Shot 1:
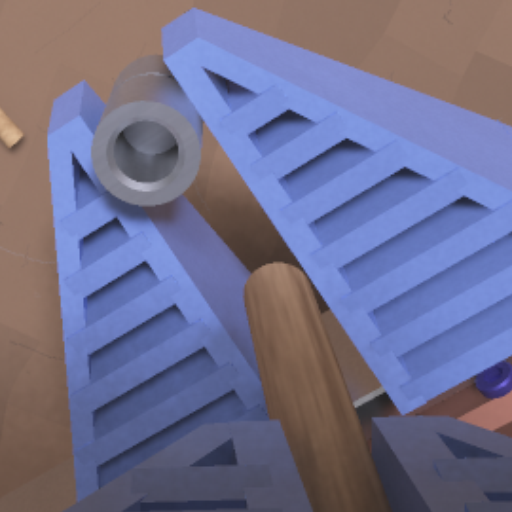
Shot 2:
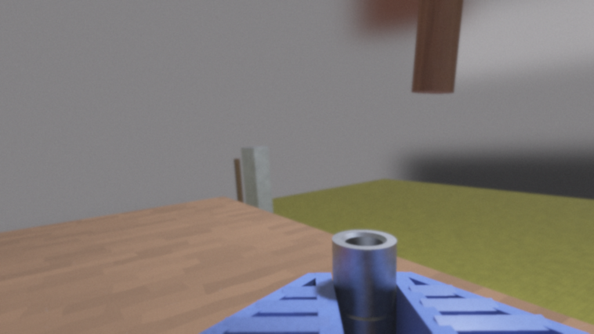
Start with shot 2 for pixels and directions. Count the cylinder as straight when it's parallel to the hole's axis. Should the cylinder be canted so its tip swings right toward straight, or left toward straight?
Right
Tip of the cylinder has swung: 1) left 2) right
1
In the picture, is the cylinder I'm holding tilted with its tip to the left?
Yes
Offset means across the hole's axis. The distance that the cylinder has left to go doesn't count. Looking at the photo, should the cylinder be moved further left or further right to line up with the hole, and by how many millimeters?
Further left, 10.9 mm
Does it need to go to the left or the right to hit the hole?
left
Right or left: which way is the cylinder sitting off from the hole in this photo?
right
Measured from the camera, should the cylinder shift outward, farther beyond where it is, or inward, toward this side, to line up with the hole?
Outward
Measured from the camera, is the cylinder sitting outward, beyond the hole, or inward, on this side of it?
Inward
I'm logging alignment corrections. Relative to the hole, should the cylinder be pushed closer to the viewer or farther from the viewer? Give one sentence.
It should be pushed farther from the viewer.
